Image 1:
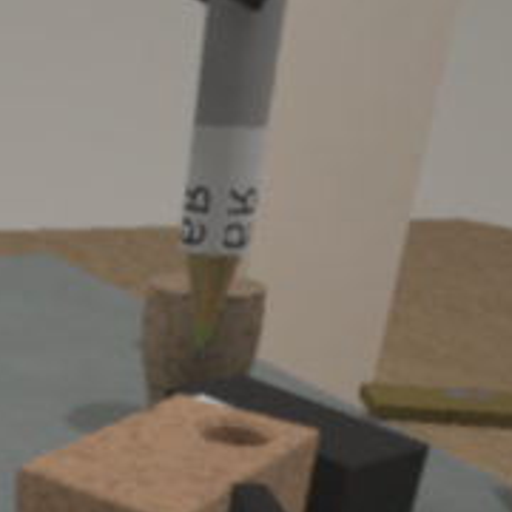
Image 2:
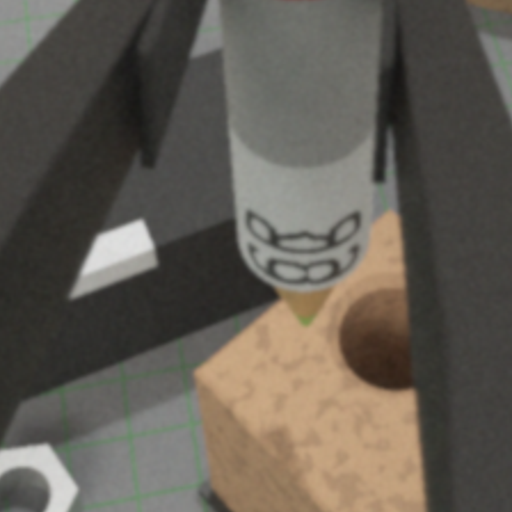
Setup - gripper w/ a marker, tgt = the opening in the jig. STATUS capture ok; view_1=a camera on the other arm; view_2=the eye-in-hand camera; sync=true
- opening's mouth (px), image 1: (235, 431)
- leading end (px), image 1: (200, 346)
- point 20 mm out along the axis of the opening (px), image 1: (246, 362)
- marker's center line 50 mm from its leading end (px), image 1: (226, 157)
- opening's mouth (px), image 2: (394, 332)
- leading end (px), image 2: (306, 321)
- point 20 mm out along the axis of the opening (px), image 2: (400, 275)
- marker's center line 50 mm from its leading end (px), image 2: (303, 139)
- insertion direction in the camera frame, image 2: [0.00, 0.64, 0.77]
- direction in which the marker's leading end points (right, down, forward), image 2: [0.00, 0.64, 0.77]
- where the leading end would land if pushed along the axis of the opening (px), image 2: (306, 377)
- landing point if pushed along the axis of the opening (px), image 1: (192, 413)
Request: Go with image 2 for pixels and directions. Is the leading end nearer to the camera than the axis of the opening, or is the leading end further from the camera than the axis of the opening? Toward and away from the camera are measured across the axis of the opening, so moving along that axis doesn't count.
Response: nearer
